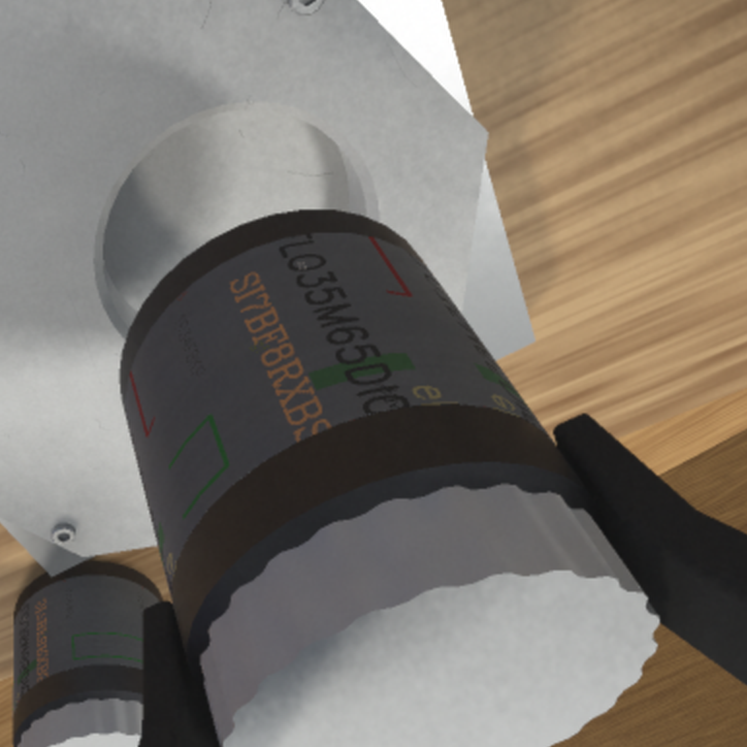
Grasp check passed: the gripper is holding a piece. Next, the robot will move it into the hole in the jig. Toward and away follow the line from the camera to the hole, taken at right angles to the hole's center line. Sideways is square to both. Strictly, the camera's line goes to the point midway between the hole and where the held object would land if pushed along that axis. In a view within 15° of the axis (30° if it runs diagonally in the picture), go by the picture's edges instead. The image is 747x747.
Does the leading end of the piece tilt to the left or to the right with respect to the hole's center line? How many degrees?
Left, 1 degree
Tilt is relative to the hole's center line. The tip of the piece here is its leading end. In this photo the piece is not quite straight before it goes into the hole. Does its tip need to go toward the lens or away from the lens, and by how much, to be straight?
Away from the lens, 7°
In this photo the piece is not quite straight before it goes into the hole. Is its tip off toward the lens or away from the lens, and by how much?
Toward the lens, 7°
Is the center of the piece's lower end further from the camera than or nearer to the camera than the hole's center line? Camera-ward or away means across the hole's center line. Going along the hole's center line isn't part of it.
Nearer
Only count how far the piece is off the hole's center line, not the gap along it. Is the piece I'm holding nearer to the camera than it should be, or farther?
It's nearer than it should be.
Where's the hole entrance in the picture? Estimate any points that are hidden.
(236, 255)
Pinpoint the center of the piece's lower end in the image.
(273, 354)
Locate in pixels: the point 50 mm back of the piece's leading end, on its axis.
(375, 578)
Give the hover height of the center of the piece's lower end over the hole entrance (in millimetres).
44.6 mm
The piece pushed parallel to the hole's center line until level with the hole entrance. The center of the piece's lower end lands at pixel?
(228, 241)
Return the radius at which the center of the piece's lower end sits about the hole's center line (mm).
3.7 mm
